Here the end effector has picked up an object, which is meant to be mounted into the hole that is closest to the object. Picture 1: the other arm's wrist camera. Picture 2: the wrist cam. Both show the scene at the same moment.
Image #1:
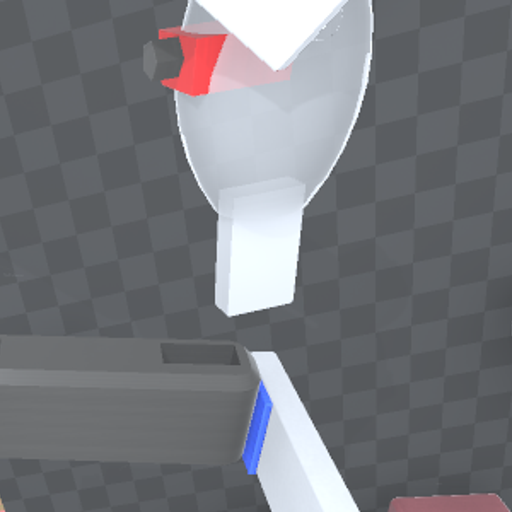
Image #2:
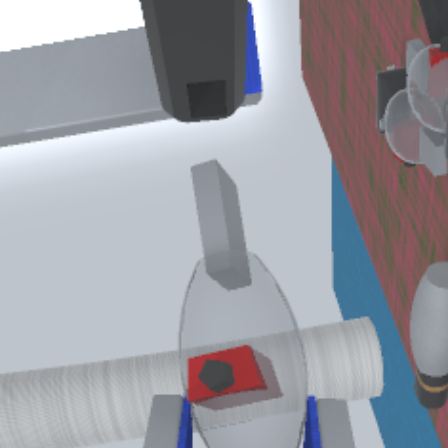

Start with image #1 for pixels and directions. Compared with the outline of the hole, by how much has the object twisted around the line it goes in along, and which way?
Anticlockwise, 17°.
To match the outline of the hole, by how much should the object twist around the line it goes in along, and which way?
Clockwise, 17°.
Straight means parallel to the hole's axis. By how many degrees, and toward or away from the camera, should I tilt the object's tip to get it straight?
2 degrees, away from the camera.
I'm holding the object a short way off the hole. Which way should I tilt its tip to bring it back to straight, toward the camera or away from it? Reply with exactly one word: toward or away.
away
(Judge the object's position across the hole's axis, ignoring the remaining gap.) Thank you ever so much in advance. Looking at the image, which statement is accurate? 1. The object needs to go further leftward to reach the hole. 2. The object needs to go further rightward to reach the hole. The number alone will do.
1
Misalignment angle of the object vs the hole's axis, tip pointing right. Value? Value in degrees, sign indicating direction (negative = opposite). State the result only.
+7
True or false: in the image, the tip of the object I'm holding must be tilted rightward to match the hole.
False
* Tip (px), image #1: (253, 304)
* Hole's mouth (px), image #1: (199, 353)
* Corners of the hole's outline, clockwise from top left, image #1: (159, 343), (234, 345), (240, 365), (163, 363)
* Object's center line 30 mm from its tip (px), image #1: (266, 127)
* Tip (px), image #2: (214, 175)
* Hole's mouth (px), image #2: (207, 99)
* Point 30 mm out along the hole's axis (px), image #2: (221, 265)
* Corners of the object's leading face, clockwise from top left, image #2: (191, 166), (215, 158), (235, 183), (212, 189)
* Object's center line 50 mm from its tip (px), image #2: (253, 431)
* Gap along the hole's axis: 10.8 mm
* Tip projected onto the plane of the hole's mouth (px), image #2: (209, 118)
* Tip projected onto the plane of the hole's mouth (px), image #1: (242, 355)
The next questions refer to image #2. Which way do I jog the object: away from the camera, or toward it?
toward
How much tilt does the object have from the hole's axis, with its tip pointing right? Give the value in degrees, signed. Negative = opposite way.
-4
